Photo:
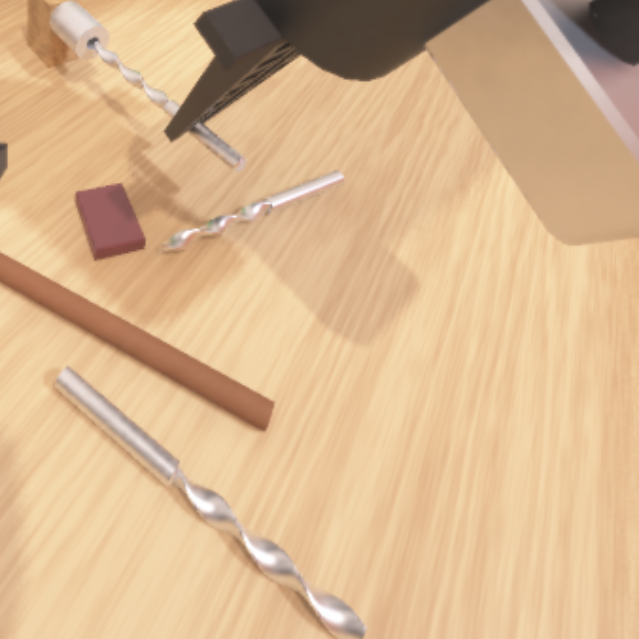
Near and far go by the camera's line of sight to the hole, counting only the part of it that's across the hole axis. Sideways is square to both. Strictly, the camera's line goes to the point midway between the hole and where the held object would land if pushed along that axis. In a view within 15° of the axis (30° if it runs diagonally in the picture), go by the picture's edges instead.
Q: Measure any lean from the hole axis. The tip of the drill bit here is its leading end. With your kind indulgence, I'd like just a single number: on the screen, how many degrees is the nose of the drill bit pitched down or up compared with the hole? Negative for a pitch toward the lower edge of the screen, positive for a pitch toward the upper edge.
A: -3°
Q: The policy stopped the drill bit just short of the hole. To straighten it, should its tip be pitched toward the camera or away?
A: Its tip should be pitched away from the camera.
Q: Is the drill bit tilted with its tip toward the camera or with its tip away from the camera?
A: It's tilted 3° with its tip toward the camera.
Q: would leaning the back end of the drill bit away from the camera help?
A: no
